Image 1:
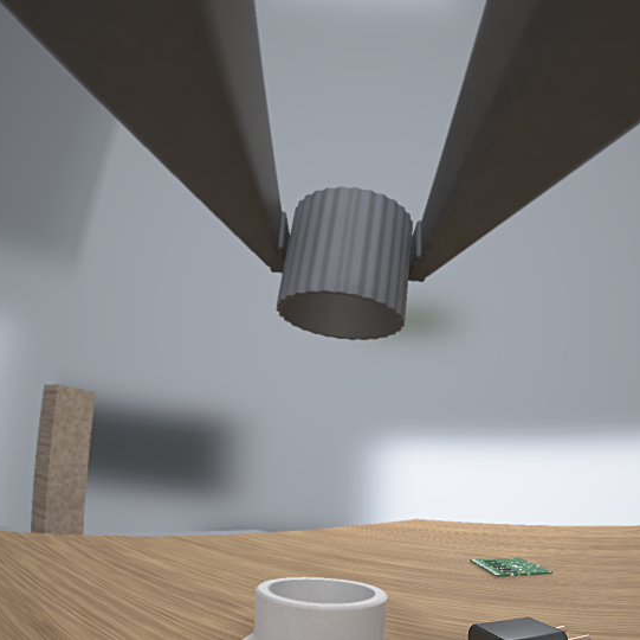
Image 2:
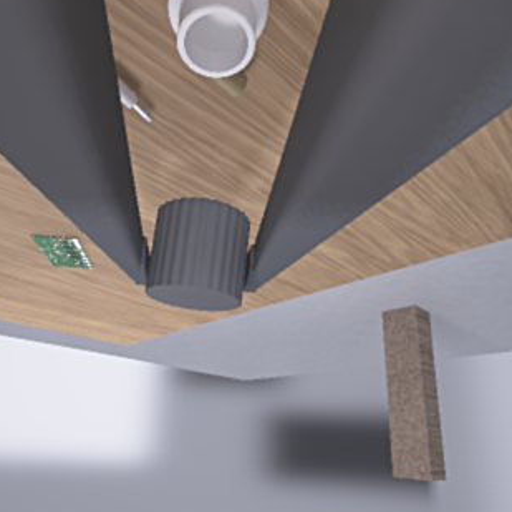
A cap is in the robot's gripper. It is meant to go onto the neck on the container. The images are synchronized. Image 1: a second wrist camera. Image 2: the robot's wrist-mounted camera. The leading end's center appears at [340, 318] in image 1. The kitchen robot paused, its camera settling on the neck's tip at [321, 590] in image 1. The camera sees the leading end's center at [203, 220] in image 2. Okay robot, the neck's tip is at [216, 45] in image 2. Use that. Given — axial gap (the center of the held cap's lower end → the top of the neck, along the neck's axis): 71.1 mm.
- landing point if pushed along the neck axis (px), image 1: [325, 580]
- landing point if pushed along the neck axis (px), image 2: [212, 71]
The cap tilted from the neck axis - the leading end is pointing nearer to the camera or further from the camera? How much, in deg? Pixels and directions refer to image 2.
nearer, 5°
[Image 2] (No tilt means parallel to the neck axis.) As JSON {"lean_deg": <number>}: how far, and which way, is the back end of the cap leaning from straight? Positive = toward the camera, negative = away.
{"lean_deg": -5}
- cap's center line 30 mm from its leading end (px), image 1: [353, 225]
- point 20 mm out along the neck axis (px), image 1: [325, 510]
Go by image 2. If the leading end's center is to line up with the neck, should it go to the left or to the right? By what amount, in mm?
right, 0.9 mm
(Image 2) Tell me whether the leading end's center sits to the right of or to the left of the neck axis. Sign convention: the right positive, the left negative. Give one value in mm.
-0.9
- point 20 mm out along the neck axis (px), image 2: [213, 85]
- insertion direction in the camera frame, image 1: [-0.05, 0.96, -0.27]
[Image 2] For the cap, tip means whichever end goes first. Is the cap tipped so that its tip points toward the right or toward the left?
Its tip points toward the right.
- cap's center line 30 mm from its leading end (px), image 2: [193, 296]
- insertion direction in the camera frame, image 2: [0.05, -0.96, 0.27]
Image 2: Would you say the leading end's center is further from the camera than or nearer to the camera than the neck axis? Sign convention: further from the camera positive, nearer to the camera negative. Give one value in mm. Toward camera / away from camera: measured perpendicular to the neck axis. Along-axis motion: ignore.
12.4
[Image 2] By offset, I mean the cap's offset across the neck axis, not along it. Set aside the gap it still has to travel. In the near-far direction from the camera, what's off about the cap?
It's too far from the camera.
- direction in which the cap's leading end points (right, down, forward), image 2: [0.12, -0.97, 0.19]
